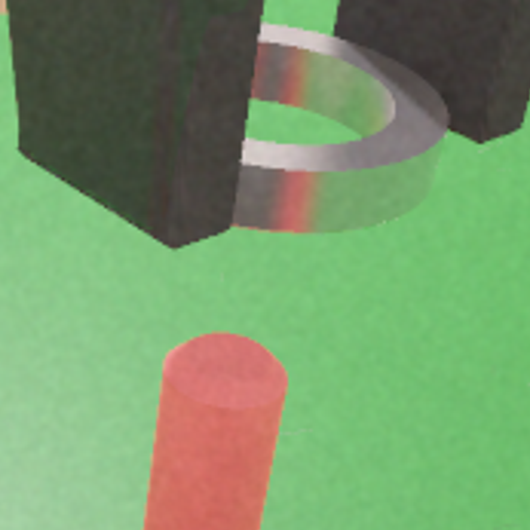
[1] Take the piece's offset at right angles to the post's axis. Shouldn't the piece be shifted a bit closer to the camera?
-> Yes
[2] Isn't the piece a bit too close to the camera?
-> No
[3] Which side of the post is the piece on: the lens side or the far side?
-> the far side
